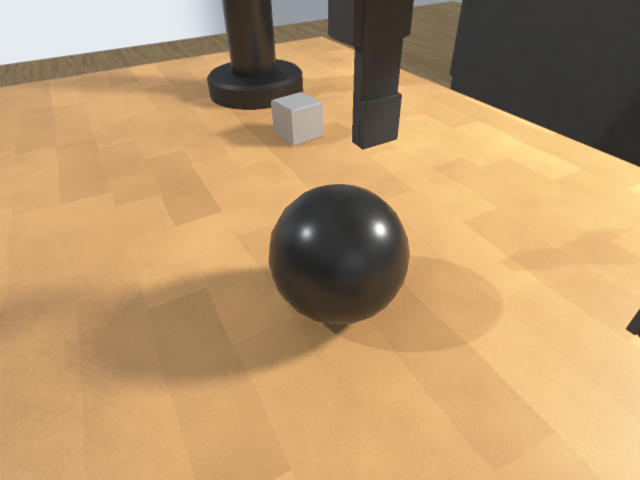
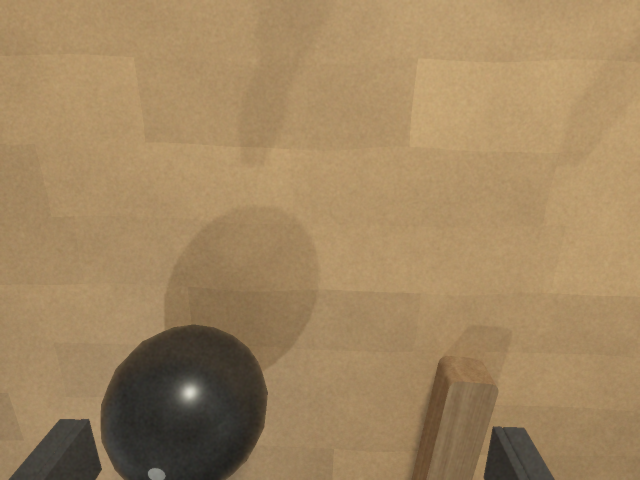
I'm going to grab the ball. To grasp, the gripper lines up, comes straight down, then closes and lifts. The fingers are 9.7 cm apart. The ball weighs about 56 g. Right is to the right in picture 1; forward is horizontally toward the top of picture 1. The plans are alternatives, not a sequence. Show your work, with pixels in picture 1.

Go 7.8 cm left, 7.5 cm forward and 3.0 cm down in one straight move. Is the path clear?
Path of the gripper's tip: (477, 206) to (258, 174)
Height above the table: 6.7 cm to 3.7 cm
After 7.5 cm, a finger hits the ball at (371, 246).
Answer: No

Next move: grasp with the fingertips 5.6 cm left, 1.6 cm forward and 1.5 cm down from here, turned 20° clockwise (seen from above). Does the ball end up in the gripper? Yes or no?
Open fingertips: (282, 155) and (319, 325)
Their height above the table: 5.2 cm
Way in: clear.
The fingers overlap it by 0.3 cm from their tips.
They meet a corner or a slope.
That's too steep for friction to hold.
Answer: No

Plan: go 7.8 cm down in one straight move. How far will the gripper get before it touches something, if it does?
Path of the gripper's tip: (477, 206) to (436, 359)
Height above the table: 6.7 cm to -1.1 cm
After 1.6 cm, a finger hits the ball at (360, 187).
Answer: About 1.6 cm
